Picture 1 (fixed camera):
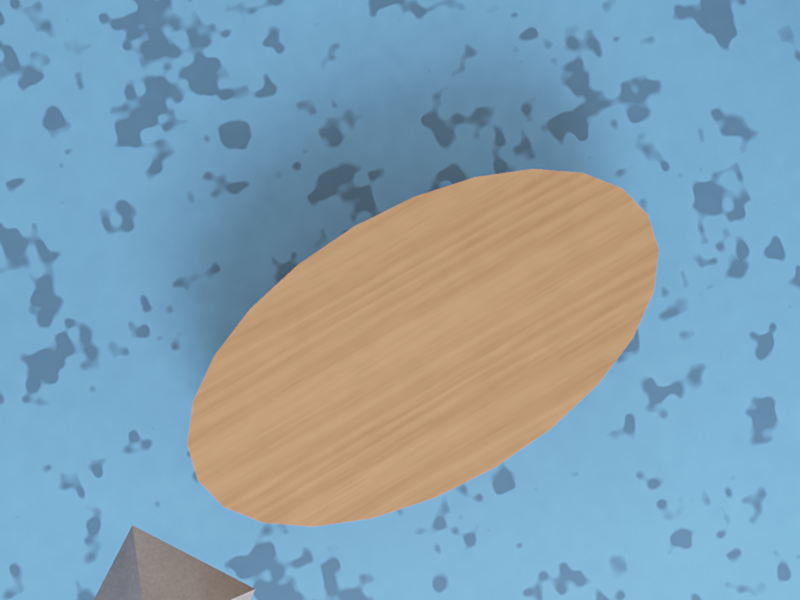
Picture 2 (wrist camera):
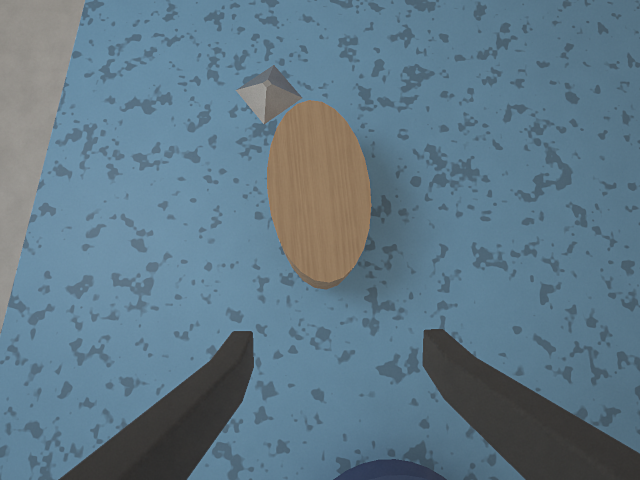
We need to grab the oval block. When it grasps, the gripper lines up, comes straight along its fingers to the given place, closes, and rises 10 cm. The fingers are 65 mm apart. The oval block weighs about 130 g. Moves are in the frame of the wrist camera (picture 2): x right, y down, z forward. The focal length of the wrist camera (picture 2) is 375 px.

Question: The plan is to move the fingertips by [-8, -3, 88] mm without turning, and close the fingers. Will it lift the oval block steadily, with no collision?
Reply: No.

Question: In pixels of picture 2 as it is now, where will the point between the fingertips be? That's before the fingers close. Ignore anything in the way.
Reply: [318, 303]

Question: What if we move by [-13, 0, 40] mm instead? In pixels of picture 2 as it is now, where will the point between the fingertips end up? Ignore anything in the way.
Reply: [308, 325]

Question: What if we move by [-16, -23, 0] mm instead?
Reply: [296, 288]

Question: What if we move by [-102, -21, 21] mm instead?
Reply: [104, 287]
